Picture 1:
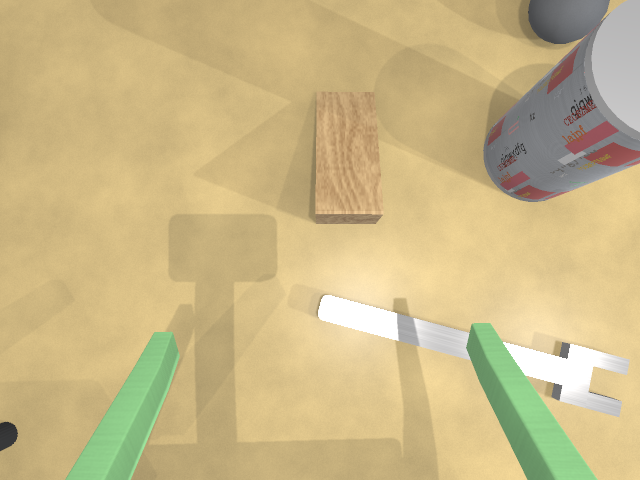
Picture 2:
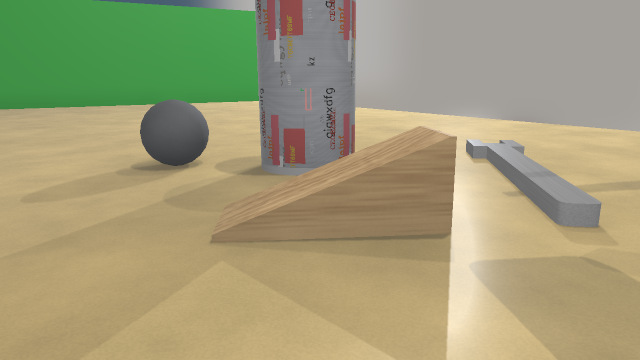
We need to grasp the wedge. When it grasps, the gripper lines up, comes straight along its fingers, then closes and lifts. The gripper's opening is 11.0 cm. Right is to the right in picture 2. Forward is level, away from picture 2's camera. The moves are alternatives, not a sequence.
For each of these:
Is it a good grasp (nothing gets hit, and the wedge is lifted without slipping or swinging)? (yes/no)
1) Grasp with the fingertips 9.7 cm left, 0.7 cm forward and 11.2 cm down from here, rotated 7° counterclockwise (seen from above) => yes
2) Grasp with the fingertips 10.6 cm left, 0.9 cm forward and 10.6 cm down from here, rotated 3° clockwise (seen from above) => yes
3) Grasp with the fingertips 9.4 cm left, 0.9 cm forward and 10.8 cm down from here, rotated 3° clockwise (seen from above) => yes
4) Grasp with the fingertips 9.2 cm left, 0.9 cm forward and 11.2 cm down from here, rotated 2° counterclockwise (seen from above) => yes
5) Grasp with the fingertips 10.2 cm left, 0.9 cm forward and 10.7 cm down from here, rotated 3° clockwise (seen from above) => yes
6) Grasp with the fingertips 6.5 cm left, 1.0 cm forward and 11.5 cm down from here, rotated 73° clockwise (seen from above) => no
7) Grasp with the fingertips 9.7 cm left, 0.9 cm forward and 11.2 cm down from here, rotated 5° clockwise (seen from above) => yes
